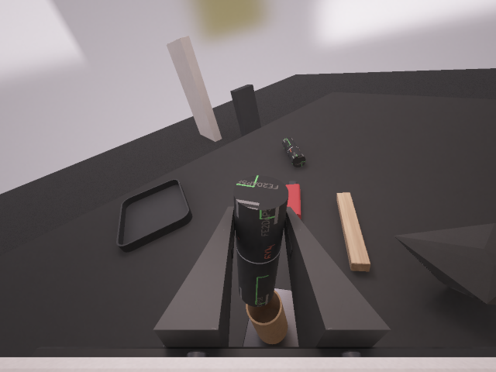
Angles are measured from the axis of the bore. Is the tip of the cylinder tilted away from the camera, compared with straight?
Yes
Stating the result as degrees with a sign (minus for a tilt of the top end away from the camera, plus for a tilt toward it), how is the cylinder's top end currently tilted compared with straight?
+5.0°
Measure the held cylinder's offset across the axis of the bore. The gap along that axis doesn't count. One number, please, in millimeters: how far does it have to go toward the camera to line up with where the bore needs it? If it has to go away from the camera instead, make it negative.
-1.8 mm
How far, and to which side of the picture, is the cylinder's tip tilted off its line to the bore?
11.9° to the left
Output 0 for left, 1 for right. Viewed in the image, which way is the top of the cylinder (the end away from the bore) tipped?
1
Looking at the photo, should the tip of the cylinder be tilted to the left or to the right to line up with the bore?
To the right.
